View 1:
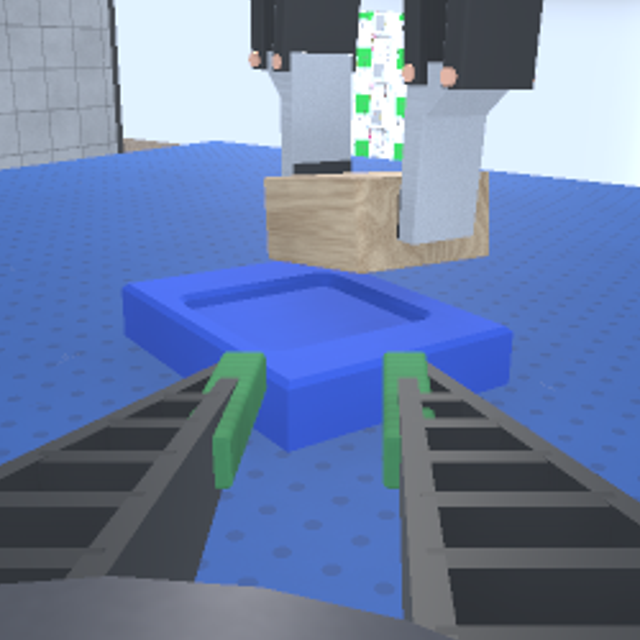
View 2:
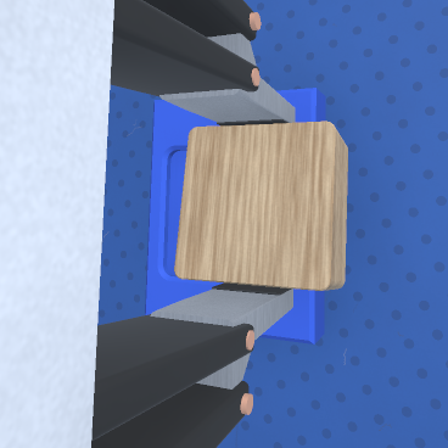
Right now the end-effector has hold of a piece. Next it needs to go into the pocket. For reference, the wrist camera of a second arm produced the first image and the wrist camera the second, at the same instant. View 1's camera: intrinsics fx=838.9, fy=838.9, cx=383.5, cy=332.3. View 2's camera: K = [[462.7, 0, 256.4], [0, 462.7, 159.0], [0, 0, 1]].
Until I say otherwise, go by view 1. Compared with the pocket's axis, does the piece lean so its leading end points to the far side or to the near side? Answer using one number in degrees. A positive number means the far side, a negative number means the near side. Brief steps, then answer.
If it were straight, the piece would be seen about 76° from end-on
It's seen about 83° from end-on
Its back end leans 83 - 76 = 7° to the far side, so its leading end points to the near side
So: -7
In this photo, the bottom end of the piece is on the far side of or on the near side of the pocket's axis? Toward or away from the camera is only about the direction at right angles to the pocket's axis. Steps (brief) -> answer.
View 1: leading end at (377, 257), pocket at (303, 306)
View 2: leading end at (276, 211), pocket at (219, 213)
Let g be the gap along the axis, d the offset away from view 1's camera, and s the offset to the right in view 1
s ≈ 23.0 mm
In view 1 it looks 16.0 mm out along the axis: 0.95 g + 0.3 d - 0.01 s = 16.0
In view 2 it looks -0.2 mm across the axis (down is positive): -0.78 d + 0.62 s = -0.2
Solving: g = 11.2 mm, d = 18.5 mm
So: Far side
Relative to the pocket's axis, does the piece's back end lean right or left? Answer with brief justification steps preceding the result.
Leading end at (377, 257)
20 mm back along its center line: (375, 195)
If it were straight, that would be at (379, 196)
The difference has a component of 3.8 px left
At about 3.13 px/mm, that's 3.8 / 3.13 = 1.2 mm
Its back end leans asin(1.2 / 20) = 3° that way, so its leading end points right
So: Left
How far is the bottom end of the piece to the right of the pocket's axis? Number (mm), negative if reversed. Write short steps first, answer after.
Leading end at (377, 257), pocket at (303, 306)
Gap along the axis ≈ 11.2 mm
Pushed straight in, it lands at (376, 290)
Its miss has a component of 72.4 px right
Scale that way ≈ 3.14 px/mm
Offset = 72.4 / 3.14 = 23.1 mm
So: 23.1
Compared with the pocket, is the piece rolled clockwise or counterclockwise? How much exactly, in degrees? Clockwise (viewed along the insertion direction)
0°
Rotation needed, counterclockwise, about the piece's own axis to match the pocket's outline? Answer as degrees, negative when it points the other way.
0
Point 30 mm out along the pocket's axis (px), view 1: (304, 209)
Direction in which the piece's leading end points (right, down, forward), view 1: [0.03, 0.98, 0.21]
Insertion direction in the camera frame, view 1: [-0.04, 0.94, 0.33]
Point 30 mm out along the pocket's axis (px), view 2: (183, 214)
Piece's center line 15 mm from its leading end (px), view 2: (263, 206)
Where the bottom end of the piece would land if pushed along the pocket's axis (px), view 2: (285, 211)
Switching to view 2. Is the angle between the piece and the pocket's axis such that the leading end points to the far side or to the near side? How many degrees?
Far side, 2°
